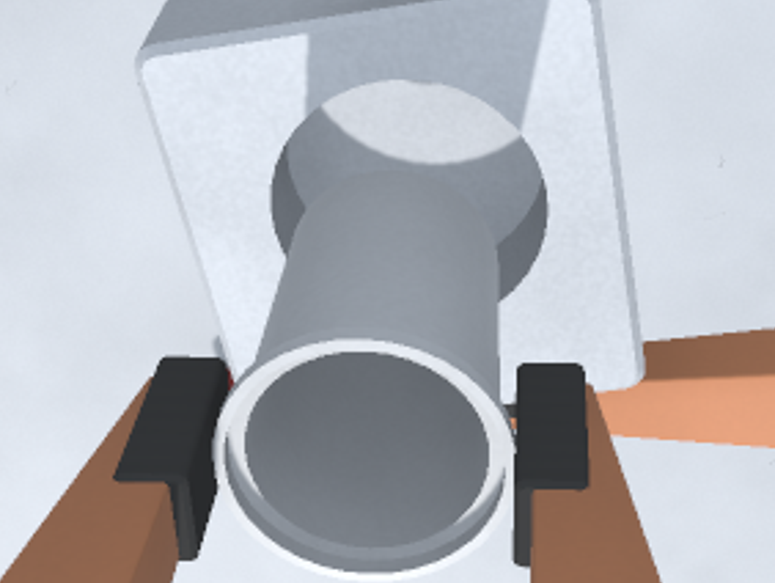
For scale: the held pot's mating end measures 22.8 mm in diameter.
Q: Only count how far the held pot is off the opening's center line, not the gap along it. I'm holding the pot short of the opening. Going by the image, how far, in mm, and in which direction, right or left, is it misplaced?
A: 0.9 mm, left
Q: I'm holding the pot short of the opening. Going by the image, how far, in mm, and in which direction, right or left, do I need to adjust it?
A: 0.9 mm, right
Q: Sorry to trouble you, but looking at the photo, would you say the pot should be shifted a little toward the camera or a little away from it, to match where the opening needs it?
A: toward
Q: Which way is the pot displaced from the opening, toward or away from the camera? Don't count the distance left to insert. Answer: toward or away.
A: away
